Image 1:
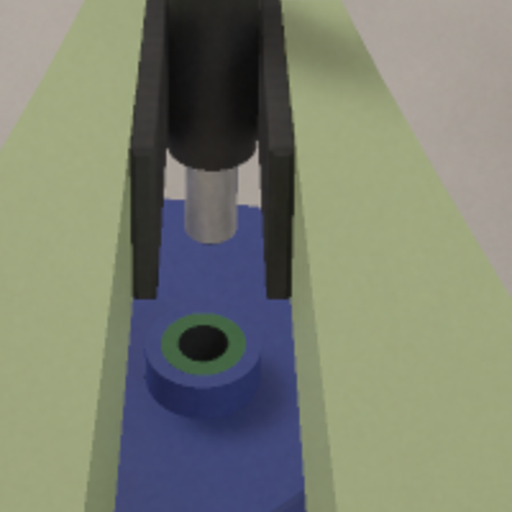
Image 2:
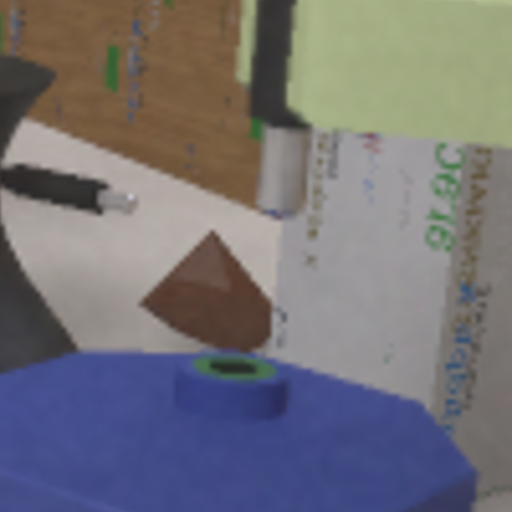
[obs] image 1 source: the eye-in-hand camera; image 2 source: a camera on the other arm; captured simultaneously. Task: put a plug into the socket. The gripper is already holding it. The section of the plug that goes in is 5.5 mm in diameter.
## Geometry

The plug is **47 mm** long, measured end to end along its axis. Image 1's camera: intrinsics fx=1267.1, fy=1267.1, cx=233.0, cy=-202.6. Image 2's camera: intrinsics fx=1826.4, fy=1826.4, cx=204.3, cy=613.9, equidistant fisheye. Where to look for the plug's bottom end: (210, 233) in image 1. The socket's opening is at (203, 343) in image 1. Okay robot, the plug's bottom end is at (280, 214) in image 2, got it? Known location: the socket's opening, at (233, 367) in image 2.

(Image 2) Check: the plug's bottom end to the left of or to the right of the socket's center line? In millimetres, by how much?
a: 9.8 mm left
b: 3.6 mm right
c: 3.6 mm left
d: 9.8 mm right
b
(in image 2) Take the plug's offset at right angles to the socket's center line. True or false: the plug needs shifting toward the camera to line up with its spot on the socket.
True
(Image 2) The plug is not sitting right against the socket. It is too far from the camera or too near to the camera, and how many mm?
Too far from the camera, by 2.0 mm.
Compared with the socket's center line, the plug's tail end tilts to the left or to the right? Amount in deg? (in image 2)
0°
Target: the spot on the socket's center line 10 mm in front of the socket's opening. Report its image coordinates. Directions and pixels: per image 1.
(203, 270)
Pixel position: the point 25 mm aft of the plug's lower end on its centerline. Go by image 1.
(213, 23)
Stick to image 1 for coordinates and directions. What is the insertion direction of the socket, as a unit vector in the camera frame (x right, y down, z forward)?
[-0.01, 0.95, 0.32]
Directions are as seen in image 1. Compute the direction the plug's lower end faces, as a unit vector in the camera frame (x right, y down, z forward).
[-0.02, 0.95, 0.32]
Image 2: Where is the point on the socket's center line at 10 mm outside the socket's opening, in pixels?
(241, 283)
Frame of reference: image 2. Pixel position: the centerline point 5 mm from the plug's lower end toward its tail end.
(284, 171)
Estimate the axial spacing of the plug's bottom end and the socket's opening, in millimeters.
18.1 mm
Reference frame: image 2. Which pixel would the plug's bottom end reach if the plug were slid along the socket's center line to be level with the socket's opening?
(265, 365)
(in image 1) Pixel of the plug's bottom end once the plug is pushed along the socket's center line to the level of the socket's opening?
(209, 370)
